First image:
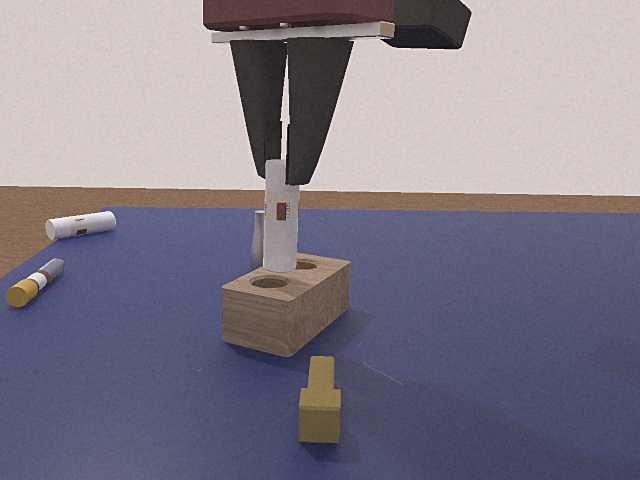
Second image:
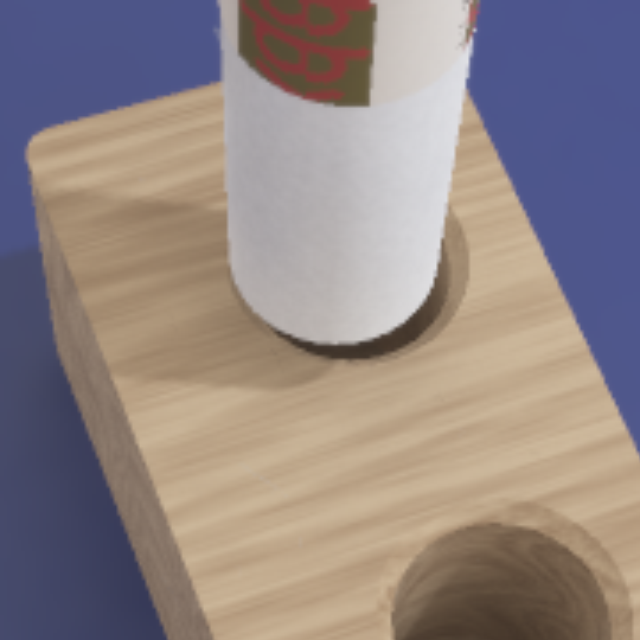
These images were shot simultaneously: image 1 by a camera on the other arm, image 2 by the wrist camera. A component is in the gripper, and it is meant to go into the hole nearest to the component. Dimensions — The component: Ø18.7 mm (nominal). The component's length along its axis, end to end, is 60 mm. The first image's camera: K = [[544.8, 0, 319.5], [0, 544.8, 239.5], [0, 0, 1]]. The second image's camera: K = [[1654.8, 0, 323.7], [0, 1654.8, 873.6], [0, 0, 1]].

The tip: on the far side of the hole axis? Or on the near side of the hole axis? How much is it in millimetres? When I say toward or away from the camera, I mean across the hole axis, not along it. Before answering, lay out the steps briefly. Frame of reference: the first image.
The first image: tip at x=279, y=268, hole at x=269, y=281
The second image: tip at x=333, y=259, hole at x=347, y=257
Let g be the gap along the axis, d the offset away from the first image's camera, and s the offset to the right in the first image
s ≈ 5.5 mm
In the first image it looks 7.5 mm out along the axis: 0.95 g + 0.32 d = 7.5
In the second image it looks -1.3 mm across the axis (right is positive): 0.84 d - 0.55 s = -1.3
Solving: g = 7.2 mm, d = 2.1 mm
So: Far side, 2.1 mm

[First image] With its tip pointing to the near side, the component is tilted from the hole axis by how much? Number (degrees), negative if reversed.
-2

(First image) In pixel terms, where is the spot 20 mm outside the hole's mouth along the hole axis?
x=269, y=247

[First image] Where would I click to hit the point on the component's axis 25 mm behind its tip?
x=281, y=225

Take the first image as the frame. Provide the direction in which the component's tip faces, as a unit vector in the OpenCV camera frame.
[-0.05, 0.96, 0.27]

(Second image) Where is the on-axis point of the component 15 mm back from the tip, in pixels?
x=340, y=143

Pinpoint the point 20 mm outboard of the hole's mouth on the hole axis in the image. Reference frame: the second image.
x=366, y=106

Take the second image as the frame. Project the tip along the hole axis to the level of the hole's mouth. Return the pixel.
x=327, y=307

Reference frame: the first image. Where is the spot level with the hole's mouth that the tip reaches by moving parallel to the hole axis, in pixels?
x=279, y=280

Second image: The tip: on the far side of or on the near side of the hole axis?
Near side
